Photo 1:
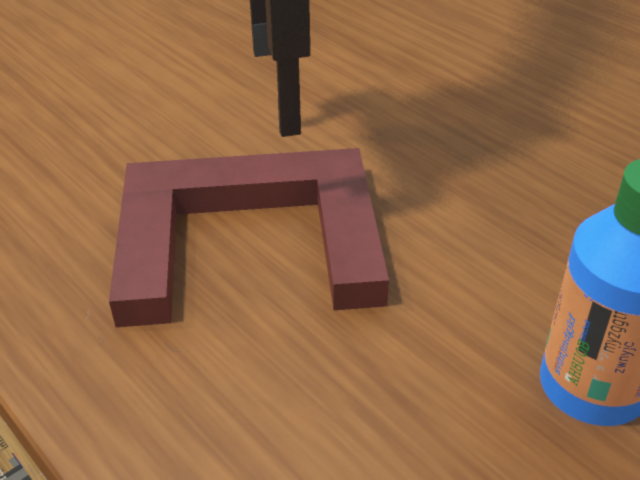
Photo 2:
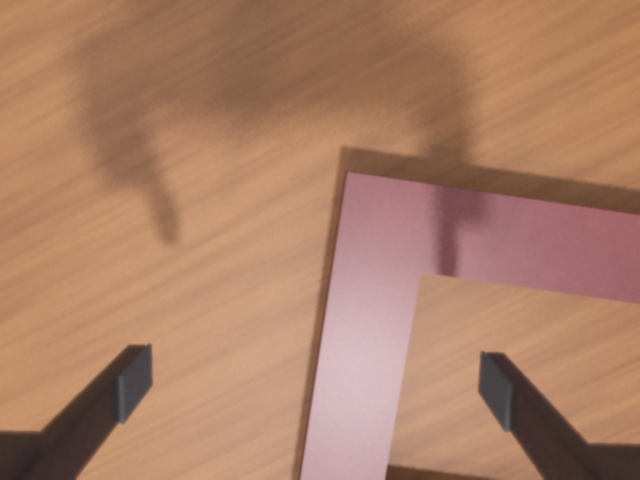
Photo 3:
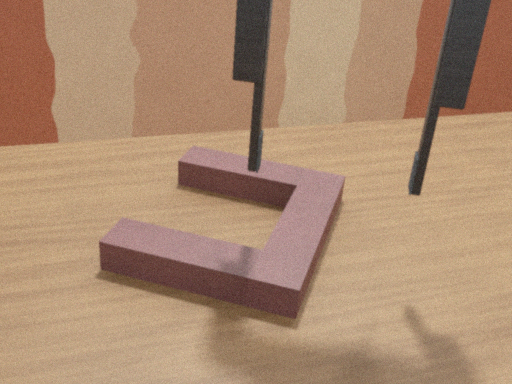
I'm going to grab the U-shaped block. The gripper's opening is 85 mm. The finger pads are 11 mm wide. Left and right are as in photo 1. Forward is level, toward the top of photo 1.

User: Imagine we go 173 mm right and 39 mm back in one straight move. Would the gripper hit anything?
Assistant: No
